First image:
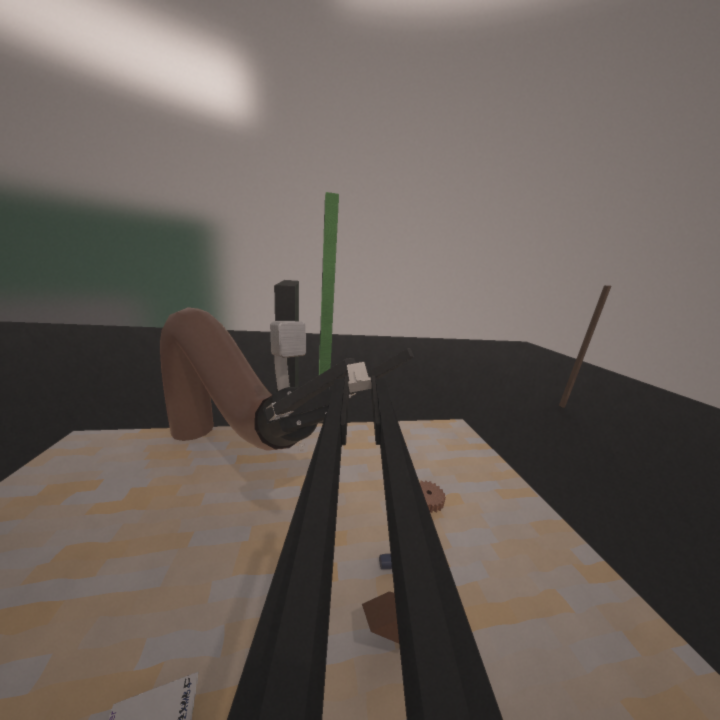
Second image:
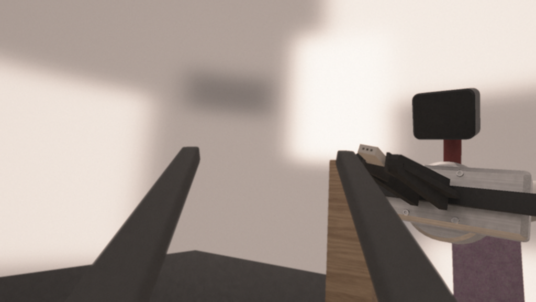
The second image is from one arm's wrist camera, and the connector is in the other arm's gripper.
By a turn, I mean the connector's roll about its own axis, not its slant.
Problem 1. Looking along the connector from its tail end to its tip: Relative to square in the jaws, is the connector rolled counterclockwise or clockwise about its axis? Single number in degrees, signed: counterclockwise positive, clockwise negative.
7
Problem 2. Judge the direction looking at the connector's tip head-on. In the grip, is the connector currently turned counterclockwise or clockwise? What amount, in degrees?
Clockwise, 7 degrees
